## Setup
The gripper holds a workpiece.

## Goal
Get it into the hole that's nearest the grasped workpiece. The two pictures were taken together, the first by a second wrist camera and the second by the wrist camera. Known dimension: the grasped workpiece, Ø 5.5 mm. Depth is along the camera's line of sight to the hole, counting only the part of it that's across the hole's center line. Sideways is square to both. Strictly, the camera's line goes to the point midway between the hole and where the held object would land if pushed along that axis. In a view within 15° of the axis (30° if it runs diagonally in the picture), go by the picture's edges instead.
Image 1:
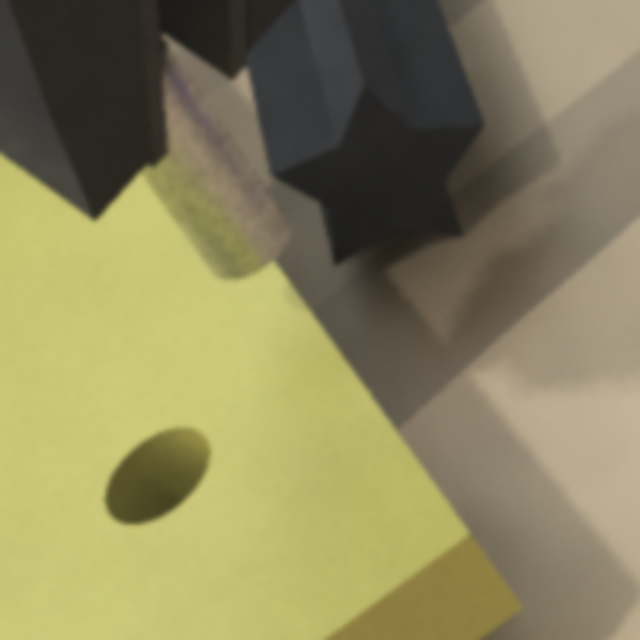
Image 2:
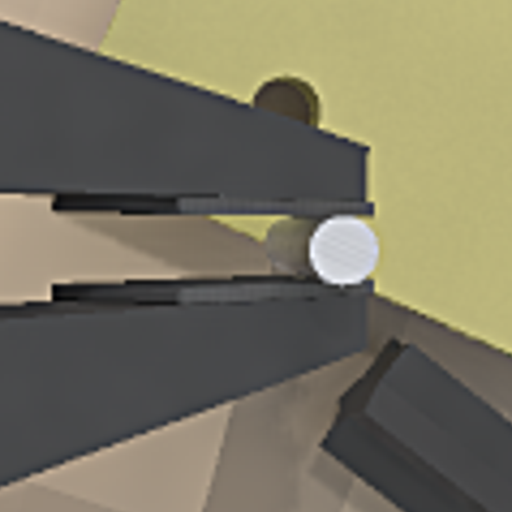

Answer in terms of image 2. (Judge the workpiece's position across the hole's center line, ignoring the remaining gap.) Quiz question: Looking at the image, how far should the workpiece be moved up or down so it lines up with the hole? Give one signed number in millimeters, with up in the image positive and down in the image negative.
+13 mm
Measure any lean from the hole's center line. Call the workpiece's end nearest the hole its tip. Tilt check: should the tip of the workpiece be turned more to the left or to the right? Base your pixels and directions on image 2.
left
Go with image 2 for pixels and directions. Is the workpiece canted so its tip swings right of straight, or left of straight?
Right
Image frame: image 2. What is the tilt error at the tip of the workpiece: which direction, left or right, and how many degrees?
Right, 2°
